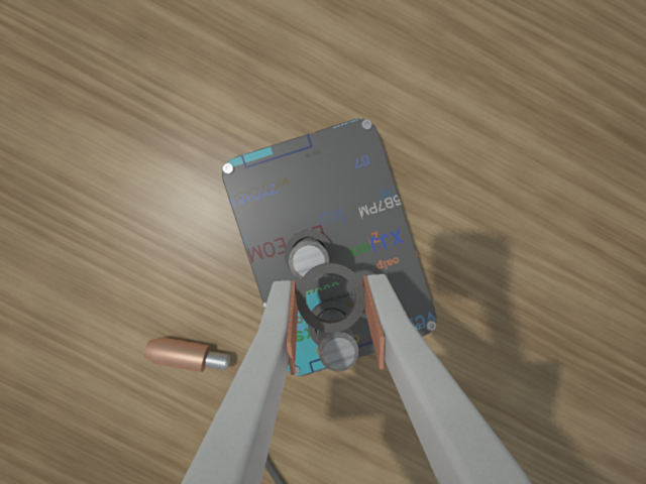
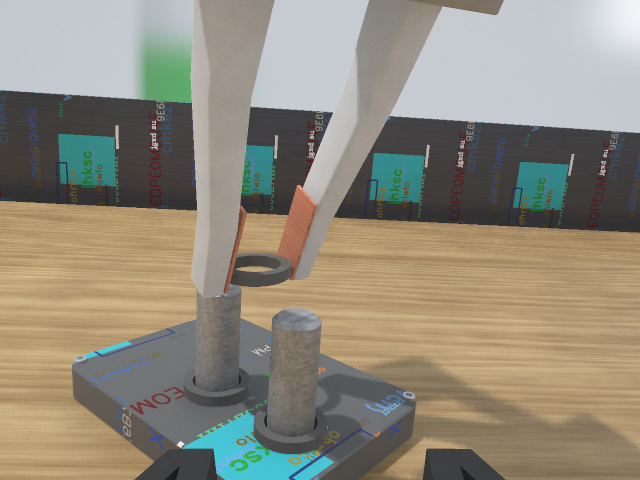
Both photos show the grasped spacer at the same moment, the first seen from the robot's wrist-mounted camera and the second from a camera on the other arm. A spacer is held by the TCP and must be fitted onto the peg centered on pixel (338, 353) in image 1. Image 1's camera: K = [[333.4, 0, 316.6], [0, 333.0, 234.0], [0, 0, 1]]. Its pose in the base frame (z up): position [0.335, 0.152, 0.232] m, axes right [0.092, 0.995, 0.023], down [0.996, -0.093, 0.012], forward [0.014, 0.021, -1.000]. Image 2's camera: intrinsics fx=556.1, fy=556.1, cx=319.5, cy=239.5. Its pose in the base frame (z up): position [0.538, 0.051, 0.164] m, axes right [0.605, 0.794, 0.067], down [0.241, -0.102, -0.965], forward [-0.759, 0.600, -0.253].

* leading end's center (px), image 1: [330, 296]
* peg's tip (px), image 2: [297, 315]
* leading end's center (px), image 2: [254, 274]
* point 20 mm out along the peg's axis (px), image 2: [300, 261]
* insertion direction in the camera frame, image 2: [-0.07, 0.97, 0.25]
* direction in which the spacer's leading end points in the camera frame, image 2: [-0.04, 0.96, 0.27]
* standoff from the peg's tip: 7.4 mm
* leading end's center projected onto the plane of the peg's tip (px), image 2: [254, 292]
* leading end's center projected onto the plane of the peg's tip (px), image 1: [329, 292]

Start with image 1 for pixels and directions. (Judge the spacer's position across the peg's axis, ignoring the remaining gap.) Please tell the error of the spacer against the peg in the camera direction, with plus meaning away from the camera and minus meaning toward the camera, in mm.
-26.9 mm

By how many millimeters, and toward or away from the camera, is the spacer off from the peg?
26.9 mm toward the camera.

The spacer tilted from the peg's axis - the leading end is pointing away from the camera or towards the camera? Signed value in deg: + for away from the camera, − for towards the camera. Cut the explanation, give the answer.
1

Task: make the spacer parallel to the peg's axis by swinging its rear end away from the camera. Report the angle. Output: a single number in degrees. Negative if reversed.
1

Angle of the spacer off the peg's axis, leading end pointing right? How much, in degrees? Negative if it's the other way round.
2

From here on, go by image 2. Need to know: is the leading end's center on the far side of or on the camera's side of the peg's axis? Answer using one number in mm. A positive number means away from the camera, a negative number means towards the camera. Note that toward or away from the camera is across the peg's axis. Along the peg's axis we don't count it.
21.4
